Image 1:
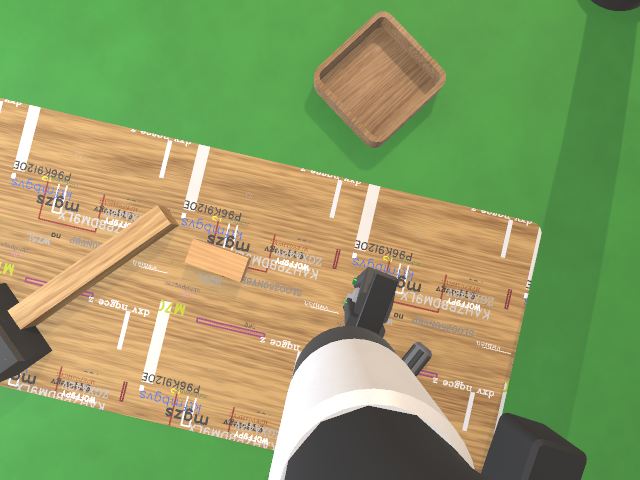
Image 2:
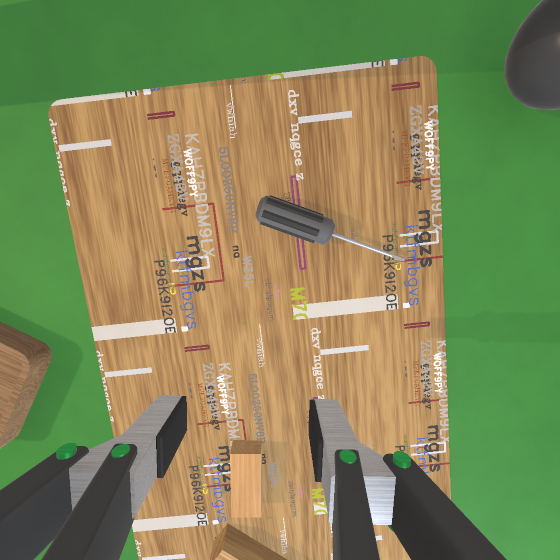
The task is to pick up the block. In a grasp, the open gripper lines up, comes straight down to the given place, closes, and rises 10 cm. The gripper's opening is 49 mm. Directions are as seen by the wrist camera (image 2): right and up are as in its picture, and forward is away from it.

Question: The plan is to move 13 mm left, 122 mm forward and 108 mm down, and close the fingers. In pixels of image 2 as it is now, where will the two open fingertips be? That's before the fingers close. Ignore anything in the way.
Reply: (219, 472) and (278, 474)

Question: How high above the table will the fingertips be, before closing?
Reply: 7 mm

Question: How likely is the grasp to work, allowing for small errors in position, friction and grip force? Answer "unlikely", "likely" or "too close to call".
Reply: likely
